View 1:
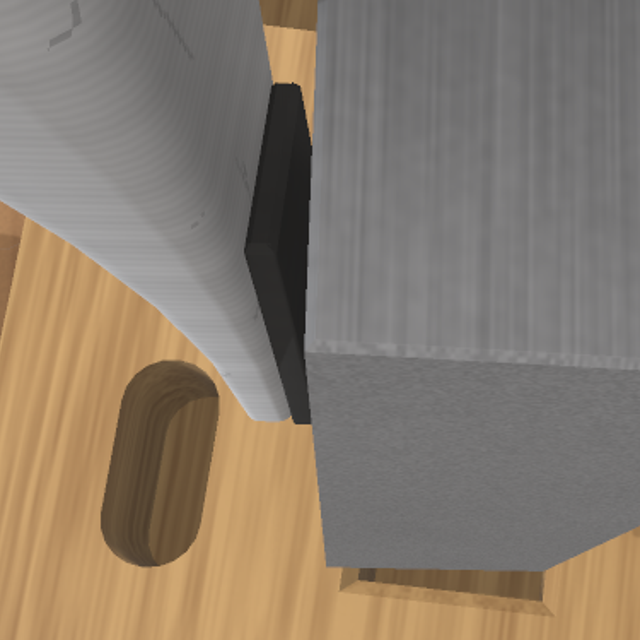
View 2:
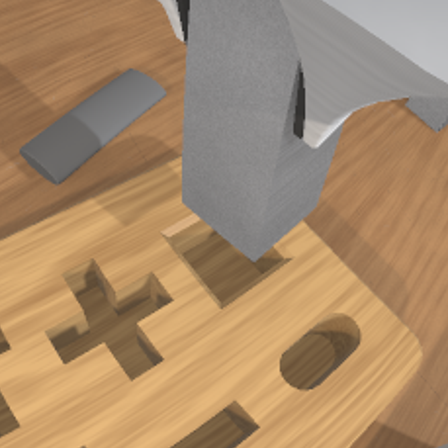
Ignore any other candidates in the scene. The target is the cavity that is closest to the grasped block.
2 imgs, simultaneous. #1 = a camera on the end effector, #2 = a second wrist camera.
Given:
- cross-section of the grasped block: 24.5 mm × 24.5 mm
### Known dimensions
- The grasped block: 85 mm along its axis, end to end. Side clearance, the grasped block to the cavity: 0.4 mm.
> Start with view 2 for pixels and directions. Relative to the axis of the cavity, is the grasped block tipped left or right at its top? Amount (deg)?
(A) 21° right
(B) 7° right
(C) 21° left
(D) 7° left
D

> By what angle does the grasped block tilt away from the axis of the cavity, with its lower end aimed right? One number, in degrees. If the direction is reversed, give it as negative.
+7

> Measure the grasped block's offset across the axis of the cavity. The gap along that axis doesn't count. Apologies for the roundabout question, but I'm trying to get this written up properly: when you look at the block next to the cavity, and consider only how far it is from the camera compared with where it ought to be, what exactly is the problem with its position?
It's too close to the camera

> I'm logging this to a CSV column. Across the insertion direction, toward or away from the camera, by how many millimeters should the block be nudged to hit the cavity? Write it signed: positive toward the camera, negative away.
-1

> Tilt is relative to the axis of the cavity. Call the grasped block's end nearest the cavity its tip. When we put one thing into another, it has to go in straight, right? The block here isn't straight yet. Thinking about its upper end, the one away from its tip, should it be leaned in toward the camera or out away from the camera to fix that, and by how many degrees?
In toward the camera, 4 degrees.

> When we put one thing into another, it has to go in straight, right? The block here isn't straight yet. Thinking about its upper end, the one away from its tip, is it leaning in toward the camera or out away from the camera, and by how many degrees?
Out away from the camera, 4 degrees.

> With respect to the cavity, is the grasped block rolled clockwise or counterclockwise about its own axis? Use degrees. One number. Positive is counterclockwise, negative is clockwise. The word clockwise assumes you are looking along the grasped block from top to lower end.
+6

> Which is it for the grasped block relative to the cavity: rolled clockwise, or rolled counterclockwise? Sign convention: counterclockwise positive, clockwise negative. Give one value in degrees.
+6

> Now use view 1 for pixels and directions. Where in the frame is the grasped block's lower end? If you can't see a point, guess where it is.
[438, 463]

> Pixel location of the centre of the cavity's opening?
[461, 497]

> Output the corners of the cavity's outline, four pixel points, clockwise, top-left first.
[381, 396], [563, 418], [542, 600], [355, 578]

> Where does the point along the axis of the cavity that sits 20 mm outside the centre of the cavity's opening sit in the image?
[455, 470]

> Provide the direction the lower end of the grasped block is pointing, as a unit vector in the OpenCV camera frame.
[-0.18, 0.15, 0.97]

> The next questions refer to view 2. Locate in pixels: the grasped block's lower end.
[249, 206]

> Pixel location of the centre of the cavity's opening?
[228, 245]

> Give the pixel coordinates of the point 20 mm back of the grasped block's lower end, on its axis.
[260, 148]

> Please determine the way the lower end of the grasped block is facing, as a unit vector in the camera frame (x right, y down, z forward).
[-0.17, 0.77, 0.62]

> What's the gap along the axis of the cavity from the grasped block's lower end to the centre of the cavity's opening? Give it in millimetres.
24 mm

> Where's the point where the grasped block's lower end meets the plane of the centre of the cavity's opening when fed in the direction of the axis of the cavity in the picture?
[232, 250]

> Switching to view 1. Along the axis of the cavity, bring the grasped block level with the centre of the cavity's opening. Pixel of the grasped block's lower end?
[448, 496]
